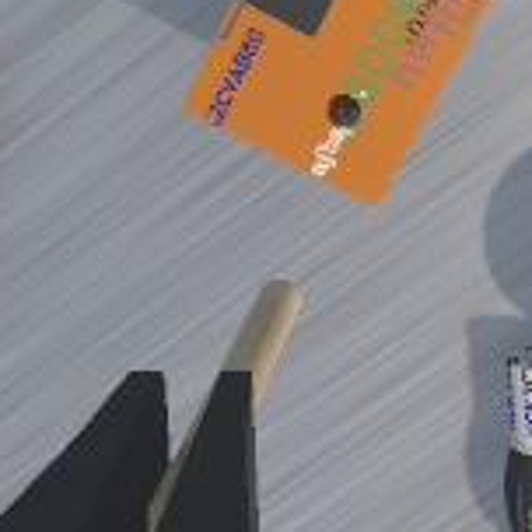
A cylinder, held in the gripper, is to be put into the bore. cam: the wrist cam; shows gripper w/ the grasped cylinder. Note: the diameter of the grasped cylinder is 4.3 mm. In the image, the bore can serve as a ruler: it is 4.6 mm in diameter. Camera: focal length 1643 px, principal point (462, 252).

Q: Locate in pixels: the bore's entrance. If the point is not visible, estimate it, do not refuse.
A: (343, 110)

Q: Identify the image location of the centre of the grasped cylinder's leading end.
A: (279, 299)

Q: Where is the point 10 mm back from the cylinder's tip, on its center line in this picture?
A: (262, 335)

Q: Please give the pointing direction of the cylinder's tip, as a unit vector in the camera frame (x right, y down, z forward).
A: [0.05, -0.31, 0.95]

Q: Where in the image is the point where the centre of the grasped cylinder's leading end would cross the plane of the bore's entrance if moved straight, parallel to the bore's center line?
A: (323, 157)

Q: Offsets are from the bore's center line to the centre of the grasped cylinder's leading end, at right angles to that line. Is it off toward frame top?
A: No

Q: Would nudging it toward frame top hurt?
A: No

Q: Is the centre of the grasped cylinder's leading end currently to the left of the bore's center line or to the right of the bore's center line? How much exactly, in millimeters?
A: 2.7 mm left

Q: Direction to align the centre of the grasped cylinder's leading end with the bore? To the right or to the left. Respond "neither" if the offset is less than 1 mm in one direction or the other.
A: right
